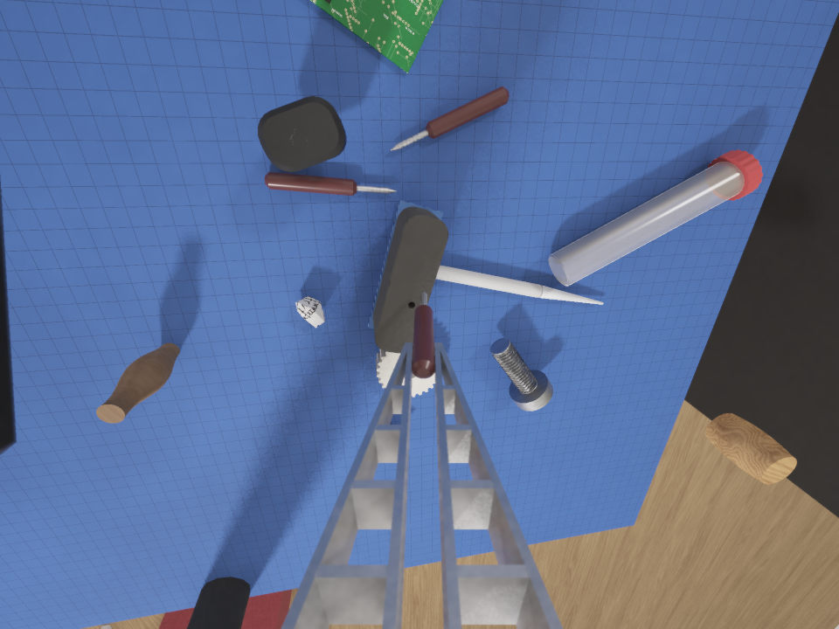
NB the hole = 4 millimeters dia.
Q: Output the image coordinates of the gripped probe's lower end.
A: [423, 291]
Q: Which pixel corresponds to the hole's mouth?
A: [411, 305]
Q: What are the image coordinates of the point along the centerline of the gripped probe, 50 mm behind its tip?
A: [423, 343]
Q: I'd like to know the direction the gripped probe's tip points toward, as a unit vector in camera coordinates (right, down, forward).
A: [0.00, -0.48, 0.88]
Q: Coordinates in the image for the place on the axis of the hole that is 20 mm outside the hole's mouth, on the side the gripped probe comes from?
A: [416, 320]
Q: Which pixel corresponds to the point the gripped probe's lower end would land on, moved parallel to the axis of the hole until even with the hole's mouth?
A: [421, 286]
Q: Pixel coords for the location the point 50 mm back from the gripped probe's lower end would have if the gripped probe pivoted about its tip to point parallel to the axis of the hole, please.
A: [444, 336]
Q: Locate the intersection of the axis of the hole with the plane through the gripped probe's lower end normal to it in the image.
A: [413, 310]
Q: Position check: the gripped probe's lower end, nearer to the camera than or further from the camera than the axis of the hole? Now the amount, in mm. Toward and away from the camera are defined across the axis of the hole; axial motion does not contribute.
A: Nearer, 8 mm
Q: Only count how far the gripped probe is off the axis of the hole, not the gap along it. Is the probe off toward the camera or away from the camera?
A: toward the camera
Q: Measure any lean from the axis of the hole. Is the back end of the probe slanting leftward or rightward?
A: It slants leftward.
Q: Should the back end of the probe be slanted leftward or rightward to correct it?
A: It should be slanted rightward.
